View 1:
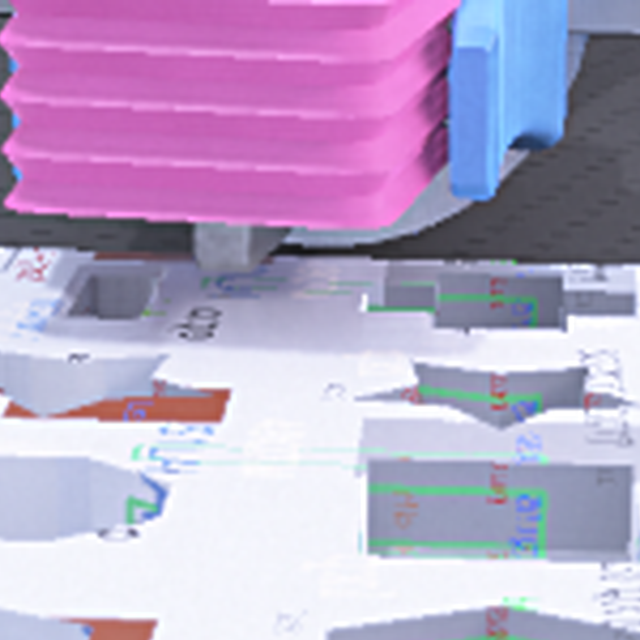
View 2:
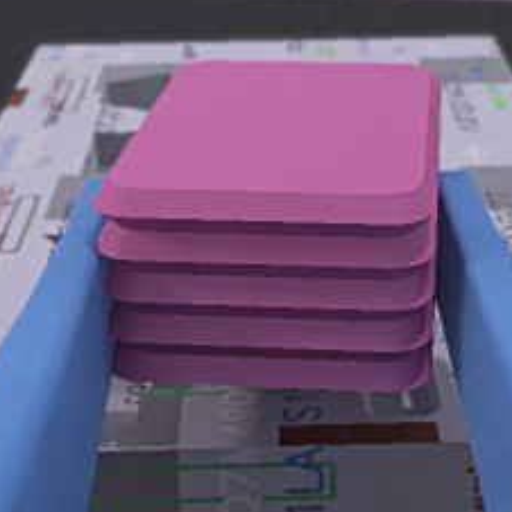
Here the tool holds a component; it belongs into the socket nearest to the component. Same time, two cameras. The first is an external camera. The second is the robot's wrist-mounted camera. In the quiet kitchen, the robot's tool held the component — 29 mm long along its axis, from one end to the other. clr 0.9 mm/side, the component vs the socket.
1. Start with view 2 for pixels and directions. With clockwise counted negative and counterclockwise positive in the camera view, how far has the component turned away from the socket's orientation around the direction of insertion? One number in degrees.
-7°
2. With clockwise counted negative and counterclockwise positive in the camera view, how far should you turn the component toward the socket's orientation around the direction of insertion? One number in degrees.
+7°
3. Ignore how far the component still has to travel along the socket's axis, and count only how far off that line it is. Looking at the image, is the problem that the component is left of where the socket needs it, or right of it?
It's left of it.
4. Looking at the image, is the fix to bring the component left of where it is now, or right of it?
The fix is to bring it right.
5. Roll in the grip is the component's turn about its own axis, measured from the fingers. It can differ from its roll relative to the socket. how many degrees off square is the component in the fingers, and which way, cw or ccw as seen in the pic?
7° cw
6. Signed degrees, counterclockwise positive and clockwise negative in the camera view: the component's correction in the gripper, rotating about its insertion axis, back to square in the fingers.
7°
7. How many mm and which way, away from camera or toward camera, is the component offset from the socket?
1 mm toward the camera.
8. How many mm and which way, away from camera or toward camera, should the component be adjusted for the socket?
1 mm away from the camera.
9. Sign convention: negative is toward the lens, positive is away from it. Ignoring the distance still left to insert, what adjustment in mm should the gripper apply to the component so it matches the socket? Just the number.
1
